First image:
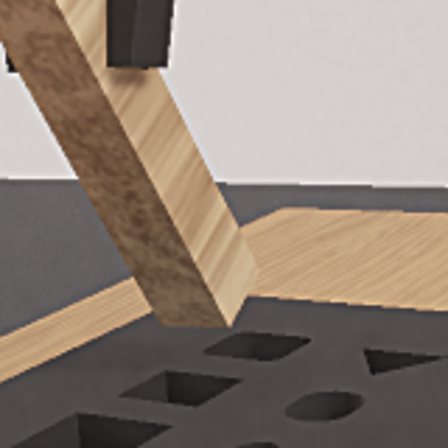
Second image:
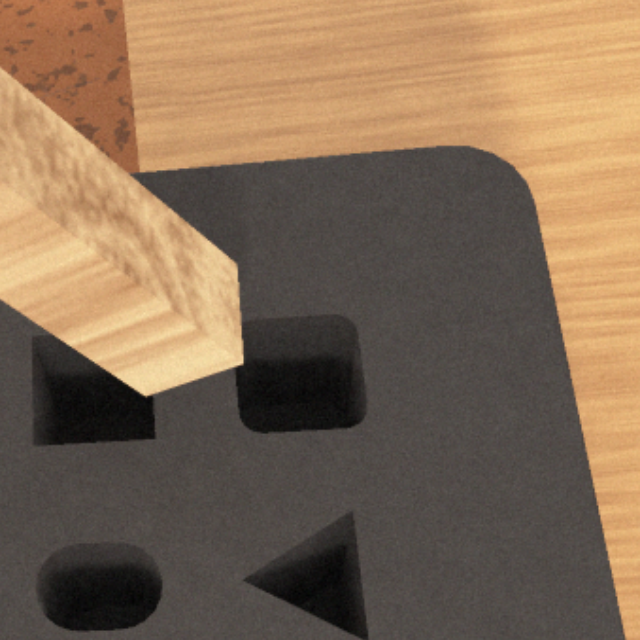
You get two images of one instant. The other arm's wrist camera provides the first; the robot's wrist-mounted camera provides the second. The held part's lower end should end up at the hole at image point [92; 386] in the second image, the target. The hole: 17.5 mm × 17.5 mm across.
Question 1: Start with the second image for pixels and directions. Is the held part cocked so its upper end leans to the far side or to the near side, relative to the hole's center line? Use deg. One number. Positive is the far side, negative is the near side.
9
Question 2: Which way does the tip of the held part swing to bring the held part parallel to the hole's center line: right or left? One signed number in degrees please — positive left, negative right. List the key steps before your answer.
Tip at [191, 330]
30 mm back along its center line: [56, 229]
If it were straight, that would be at [179, 219]
The difference has a component of 123.2 px left
At about 8.36 px/mm, that's 123.2 / 8.36 = 14.7 mm
Its upper end leans asin(14.7 / 30) = 29° that way, so its tip points right
=> 29
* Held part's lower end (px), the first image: [210, 298]
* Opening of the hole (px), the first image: [180, 387]
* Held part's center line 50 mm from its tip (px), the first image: [102, 96]
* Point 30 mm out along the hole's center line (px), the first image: [169, 231]
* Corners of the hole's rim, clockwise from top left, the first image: [115, 396], [165, 370], [244, 379], [197, 407]
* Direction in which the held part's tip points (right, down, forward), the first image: [0.45, 0.73, 0.52]
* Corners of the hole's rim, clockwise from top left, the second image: [31, 335], [149, 327], [155, 439], [32, 446]
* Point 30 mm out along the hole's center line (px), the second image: [67, 291]
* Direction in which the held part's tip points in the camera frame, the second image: [0.64, 0.43, 0.63]
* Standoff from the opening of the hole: 13.4 mm
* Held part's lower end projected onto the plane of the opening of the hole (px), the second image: [195, 371]
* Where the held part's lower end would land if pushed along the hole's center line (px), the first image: [214, 365]
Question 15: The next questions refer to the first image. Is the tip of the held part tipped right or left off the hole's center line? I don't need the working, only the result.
Right
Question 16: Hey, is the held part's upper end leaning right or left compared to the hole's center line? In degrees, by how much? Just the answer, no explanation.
Left, 20°
